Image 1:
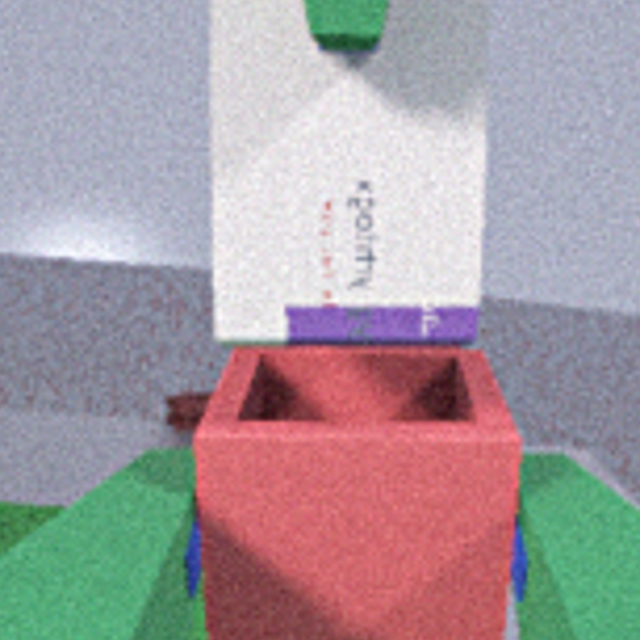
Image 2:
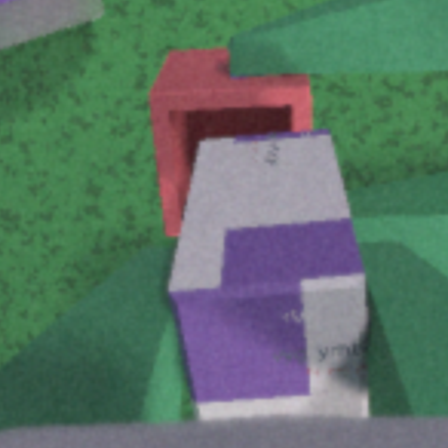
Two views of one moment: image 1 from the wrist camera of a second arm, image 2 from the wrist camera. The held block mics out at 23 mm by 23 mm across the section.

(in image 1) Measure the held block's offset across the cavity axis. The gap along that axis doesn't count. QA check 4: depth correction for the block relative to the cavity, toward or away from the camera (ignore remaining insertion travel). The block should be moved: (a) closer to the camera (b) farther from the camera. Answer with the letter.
b
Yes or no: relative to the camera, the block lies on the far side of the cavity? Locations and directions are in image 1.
No
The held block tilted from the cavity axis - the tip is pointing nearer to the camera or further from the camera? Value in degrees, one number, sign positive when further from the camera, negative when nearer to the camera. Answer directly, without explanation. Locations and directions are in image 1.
0
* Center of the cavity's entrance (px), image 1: (358, 384)
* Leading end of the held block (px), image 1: (342, 318)
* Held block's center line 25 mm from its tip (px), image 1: (345, 61)
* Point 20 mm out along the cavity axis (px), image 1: (361, 199)
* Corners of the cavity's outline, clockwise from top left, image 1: (260, 352), (457, 355), (479, 424), (236, 420)
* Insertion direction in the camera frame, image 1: [-0.01, 0.95, 0.32]
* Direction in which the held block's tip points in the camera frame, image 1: [-0.01, 0.95, 0.32]
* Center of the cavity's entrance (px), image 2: (234, 165)
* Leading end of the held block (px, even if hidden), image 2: (270, 190)
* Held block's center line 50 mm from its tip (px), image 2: (275, 359)
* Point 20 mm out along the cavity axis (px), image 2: (229, 210)
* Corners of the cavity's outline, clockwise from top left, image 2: (168, 111), (292, 104), (296, 215), (180, 221)
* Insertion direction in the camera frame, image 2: [0.00, -0.44, 0.90]
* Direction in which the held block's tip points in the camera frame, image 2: [0.00, -0.44, 0.90]
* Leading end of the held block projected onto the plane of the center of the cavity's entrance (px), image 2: (270, 171)
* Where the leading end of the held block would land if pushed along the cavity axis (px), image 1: (342, 405)
